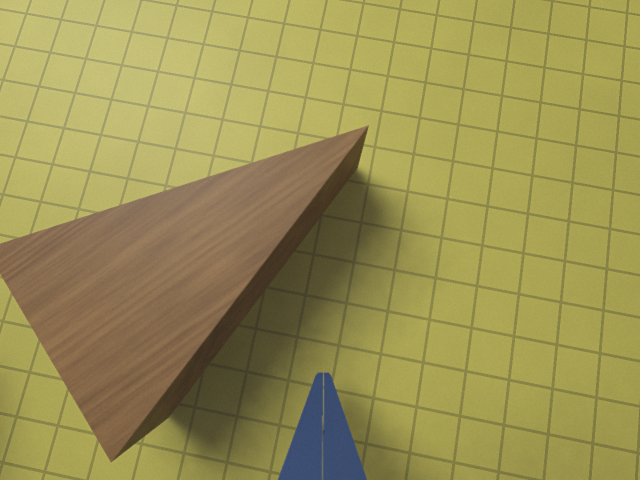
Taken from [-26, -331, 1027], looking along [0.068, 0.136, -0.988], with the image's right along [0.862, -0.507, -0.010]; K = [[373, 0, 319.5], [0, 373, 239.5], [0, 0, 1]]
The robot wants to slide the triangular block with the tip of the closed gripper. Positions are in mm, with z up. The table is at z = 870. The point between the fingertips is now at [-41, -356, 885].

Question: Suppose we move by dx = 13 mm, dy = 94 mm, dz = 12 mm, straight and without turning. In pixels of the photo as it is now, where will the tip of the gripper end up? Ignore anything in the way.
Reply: [224, 135]

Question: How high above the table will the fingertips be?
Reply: 27 mm

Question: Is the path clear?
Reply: No.
